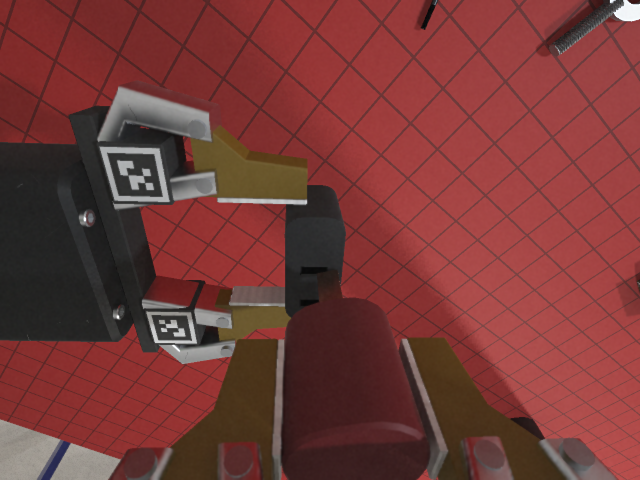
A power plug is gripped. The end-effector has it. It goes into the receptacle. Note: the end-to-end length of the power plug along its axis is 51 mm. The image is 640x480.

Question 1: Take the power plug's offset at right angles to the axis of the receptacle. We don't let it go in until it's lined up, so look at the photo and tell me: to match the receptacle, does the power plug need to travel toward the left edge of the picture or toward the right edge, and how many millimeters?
Toward the left edge, 5.5 mm
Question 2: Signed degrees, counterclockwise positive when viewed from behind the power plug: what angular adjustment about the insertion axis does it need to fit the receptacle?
-14
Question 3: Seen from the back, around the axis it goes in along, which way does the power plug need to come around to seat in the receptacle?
Clockwise
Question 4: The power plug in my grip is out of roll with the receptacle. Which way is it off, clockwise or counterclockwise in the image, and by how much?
Counterclockwise, by 14°.
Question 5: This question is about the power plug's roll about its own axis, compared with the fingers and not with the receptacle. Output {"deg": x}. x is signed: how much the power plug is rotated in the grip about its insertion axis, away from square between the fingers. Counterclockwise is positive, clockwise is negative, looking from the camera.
{"deg": 14}
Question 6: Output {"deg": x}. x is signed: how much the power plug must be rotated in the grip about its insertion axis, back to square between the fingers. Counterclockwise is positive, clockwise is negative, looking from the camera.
{"deg": -14}
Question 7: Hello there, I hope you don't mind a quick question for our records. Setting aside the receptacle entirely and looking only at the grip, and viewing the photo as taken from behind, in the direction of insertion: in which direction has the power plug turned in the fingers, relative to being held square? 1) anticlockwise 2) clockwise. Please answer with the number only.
1
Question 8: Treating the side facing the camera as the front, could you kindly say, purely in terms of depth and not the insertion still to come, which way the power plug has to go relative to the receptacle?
Toward the front
